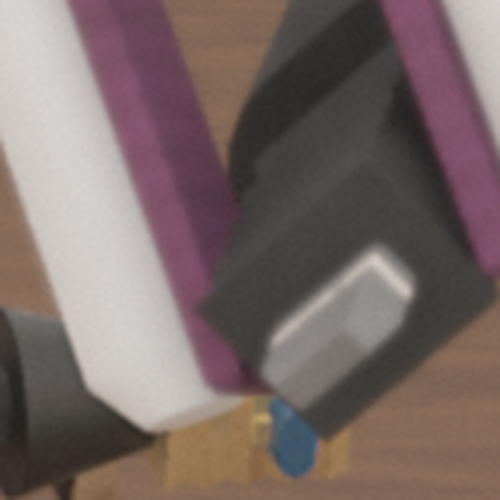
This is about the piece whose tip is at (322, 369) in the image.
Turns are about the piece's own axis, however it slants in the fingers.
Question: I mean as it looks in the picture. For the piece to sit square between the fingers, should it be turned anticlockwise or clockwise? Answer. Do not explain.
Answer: Clockwise
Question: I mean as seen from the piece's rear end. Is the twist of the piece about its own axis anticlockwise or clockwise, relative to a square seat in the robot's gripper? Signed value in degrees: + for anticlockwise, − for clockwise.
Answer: -17
